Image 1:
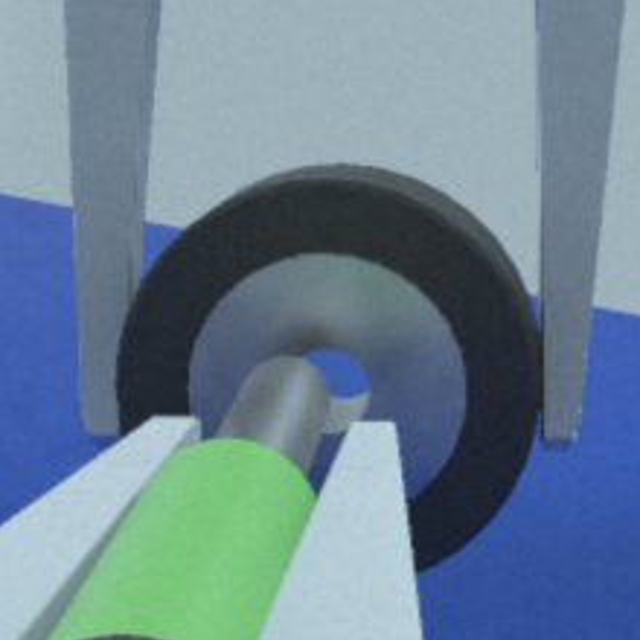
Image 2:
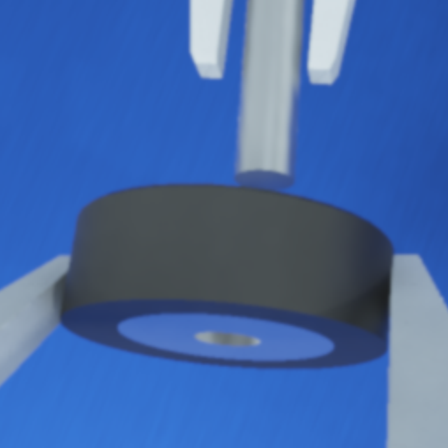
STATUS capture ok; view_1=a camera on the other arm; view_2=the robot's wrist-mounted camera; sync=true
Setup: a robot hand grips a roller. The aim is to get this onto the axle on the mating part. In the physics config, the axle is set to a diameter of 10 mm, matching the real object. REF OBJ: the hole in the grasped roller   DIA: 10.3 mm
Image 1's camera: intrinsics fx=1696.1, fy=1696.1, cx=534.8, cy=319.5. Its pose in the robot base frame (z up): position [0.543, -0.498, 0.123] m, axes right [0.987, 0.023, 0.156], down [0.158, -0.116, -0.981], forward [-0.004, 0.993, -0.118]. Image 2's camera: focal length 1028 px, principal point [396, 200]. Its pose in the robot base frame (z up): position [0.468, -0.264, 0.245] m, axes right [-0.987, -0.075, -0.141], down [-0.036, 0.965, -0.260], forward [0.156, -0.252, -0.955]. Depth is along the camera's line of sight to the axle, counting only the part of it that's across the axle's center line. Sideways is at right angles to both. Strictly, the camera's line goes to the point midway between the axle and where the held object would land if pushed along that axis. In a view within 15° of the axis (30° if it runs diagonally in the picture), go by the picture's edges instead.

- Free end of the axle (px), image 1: [286, 399]
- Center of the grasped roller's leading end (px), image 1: [327, 391]
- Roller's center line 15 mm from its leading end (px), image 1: [341, 363]
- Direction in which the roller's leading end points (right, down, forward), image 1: [-0.01, 0.20, -0.98]
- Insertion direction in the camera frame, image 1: [0.03, 0.20, -0.98]
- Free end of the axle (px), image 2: [264, 180]
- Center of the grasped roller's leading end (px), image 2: [238, 236]
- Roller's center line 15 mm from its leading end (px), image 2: [228, 327]
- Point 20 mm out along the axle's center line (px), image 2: [256, 299]
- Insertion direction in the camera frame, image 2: [0.02, -0.94, 0.34]
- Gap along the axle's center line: 9.2 mm
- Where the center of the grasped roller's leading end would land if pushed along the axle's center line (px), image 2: [242, 183]
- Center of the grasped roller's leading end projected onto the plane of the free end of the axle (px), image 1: [320, 411]
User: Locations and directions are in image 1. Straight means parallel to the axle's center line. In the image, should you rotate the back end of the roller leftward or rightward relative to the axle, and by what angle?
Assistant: Leftward, 2°
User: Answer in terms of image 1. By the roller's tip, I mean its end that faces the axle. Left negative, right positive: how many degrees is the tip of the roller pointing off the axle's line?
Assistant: -2°
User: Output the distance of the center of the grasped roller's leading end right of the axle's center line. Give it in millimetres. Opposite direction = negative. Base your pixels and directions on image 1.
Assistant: 4.1
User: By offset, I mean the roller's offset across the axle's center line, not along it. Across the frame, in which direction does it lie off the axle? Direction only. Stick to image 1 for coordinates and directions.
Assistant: right
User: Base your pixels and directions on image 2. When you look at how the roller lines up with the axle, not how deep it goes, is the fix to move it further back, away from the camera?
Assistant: No
